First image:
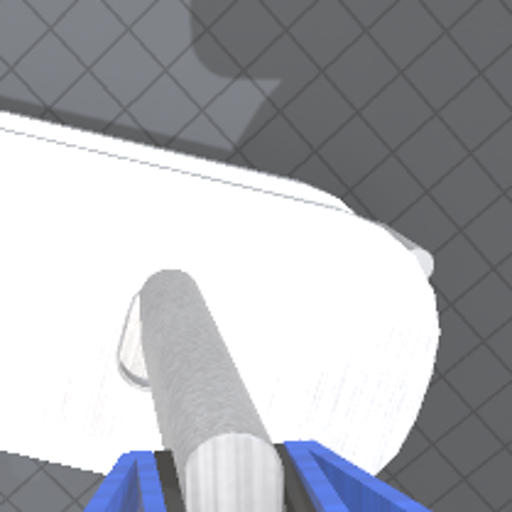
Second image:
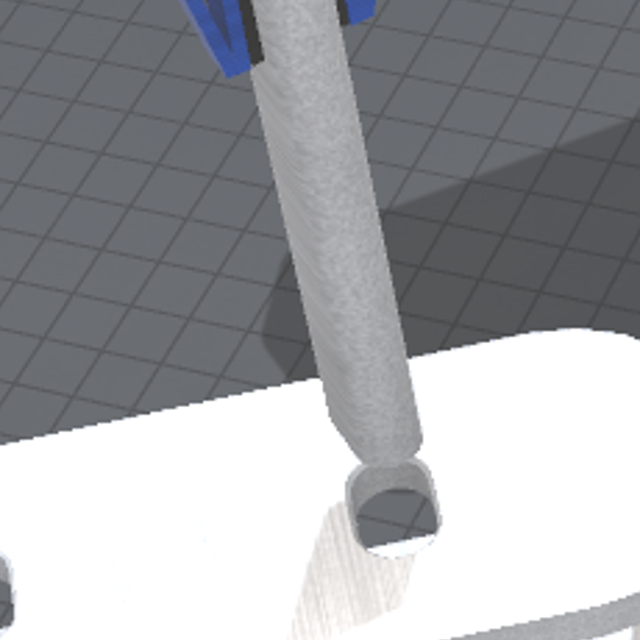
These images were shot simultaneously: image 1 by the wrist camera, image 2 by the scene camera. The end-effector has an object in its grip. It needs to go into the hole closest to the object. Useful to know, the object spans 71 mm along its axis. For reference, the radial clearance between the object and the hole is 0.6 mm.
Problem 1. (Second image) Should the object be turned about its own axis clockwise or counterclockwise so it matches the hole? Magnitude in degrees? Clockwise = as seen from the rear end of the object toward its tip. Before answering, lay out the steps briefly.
Across its tip, its midline runs from (344, 441) to (407, 412)
Matched to the hole, that would run from (341, 434) to (410, 419)
So it's rolled about 18° counterclockwise
Answer: 18° clockwise
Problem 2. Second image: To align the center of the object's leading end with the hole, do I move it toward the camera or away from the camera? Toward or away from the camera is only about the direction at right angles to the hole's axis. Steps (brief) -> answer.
The second image: tip at (375, 427), hole at (393, 504)
The first image: tip at (170, 320), hole at (158, 337)
Let g be the gap along the axis, d the offset away from the second image's camera, and s the offset to the right in the second image
s ≈ -0.1 mm
In the second image it looks 9.2 mm out along the axis: 0.68 g + 0.73 d = 9.2
In the first image it looks -1.7 mm out along the axis: 0.25 g - 0.84 d + 0.48 s = -1.7
Solving: g = 8.7 mm, d = 4.5 mm
Answer: Toward
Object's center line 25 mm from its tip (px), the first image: (186, 368)
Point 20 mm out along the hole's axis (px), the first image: (167, 374)
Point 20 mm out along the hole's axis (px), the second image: (367, 385)
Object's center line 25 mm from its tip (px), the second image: (342, 272)
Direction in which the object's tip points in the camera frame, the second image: [0.08, 0.67, 0.74]
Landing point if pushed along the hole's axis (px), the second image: (386, 477)
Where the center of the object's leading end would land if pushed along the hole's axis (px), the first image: (166, 307)
